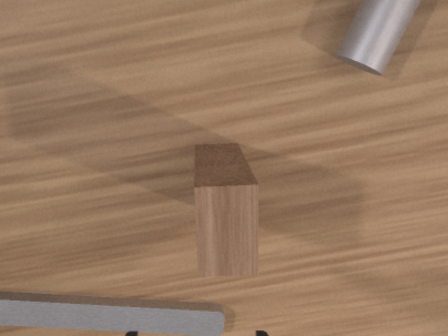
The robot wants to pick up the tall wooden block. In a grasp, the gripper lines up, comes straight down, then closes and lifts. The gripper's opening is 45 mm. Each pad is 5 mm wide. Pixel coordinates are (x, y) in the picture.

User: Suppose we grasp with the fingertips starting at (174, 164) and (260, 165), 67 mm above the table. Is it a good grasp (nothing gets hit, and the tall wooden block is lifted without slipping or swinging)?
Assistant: Yes.
